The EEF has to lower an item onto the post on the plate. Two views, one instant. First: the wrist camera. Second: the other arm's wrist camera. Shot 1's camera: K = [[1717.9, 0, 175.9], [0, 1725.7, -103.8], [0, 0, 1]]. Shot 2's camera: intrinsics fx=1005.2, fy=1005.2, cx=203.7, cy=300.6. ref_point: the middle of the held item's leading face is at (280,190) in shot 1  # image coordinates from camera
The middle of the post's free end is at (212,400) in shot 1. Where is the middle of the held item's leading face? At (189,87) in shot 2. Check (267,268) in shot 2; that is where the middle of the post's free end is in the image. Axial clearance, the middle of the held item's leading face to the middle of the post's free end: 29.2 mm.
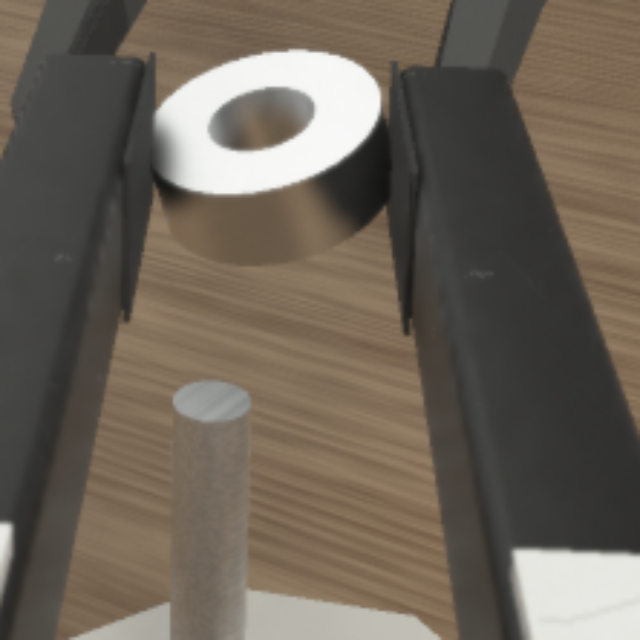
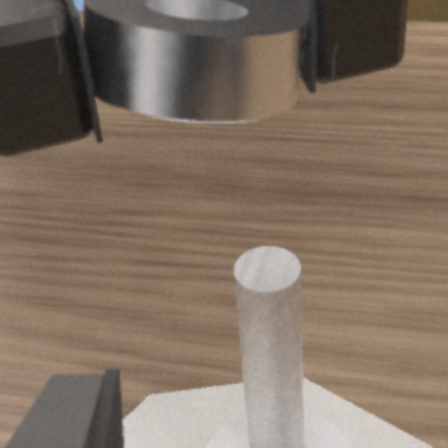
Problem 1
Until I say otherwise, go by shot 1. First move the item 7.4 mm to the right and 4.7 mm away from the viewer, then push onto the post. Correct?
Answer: Not yet. That move goes the wrong way. Tilt the item's rear end 14° to the right and 13° away from the viewer, pivoting on its leading end. Shift the item 7.4 mm to the left and 4.7 mm away from the viewer. Then slide it straight on.
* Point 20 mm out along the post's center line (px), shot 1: (215,245)
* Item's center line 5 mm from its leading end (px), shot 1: (270,154)
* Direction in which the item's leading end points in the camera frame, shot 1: [0.24, 0.87, 0.42]
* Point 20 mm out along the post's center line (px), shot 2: (261,155)
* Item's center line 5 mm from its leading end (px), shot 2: (192,47)
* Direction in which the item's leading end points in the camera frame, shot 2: [-0.09, 0.87, 0.48]
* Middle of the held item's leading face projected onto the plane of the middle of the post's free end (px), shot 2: (208,260)
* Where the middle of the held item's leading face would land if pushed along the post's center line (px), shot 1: (273,424)

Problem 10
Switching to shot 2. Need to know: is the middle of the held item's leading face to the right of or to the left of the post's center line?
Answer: Left
